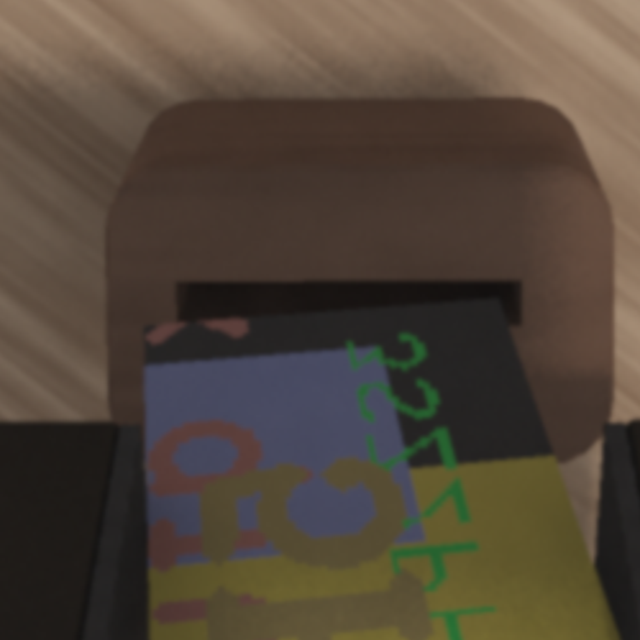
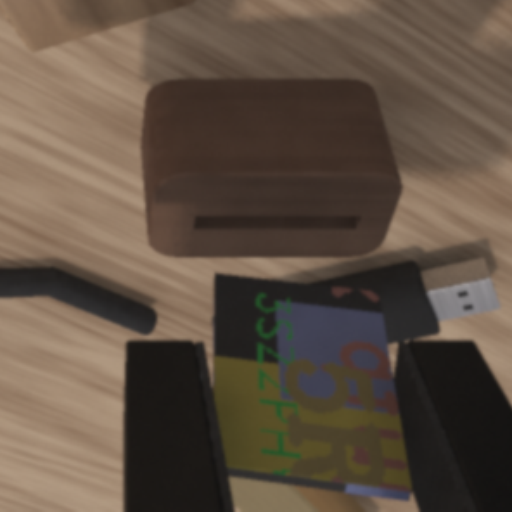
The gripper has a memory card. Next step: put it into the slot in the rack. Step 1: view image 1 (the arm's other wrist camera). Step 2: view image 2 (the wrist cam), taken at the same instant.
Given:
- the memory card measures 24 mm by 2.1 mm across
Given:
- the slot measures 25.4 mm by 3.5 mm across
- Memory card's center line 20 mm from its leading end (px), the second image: (304, 400)
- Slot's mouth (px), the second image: (276, 222)

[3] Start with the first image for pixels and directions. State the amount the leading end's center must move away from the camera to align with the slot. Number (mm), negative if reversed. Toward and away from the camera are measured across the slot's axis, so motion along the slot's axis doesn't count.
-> 2.3

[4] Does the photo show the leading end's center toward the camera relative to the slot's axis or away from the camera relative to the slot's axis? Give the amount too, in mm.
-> Toward, 2.3 mm
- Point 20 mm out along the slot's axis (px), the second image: (299, 348)
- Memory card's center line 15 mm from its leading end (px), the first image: (353, 482)

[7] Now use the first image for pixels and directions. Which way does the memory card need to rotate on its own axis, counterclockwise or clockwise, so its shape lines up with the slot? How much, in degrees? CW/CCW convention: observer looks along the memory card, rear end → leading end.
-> 0 degrees
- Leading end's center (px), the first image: (323, 323)
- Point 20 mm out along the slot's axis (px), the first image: (345, 433)
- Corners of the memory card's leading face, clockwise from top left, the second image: (214, 271), (378, 290), (376, 301), (213, 281)

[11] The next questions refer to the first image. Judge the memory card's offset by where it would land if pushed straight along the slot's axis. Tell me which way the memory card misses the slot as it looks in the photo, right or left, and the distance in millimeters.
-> Left, 1.7 millimeters
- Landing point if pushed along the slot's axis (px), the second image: (284, 231)

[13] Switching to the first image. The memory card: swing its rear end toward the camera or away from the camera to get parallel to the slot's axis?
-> Toward

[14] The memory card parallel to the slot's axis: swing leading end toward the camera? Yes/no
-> No
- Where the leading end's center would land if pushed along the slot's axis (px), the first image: (326, 271)
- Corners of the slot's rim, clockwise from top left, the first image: (175, 281), (522, 279), (522, 325), (176, 327)
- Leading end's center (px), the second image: (295, 286)
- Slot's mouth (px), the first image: (349, 303)

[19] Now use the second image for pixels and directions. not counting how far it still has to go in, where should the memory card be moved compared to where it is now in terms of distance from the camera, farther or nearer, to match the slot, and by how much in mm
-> nearer, 2.7 mm

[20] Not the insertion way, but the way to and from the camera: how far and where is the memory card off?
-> 2.7 mm too far from the camera
